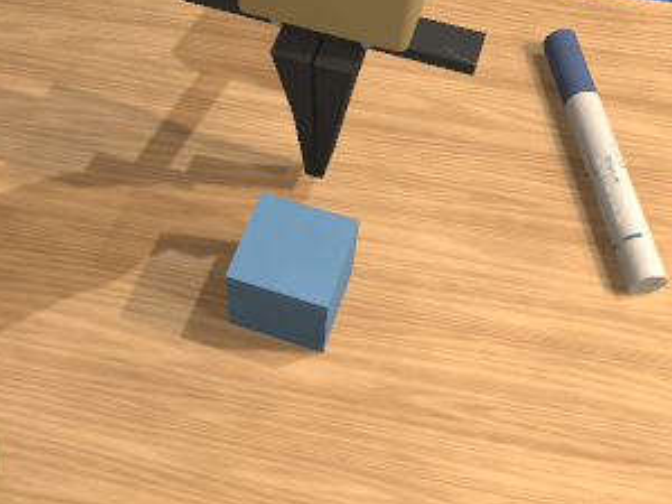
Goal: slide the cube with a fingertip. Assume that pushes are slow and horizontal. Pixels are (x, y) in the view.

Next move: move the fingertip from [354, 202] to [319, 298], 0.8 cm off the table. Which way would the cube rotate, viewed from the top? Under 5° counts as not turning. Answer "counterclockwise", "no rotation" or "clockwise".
clockwise
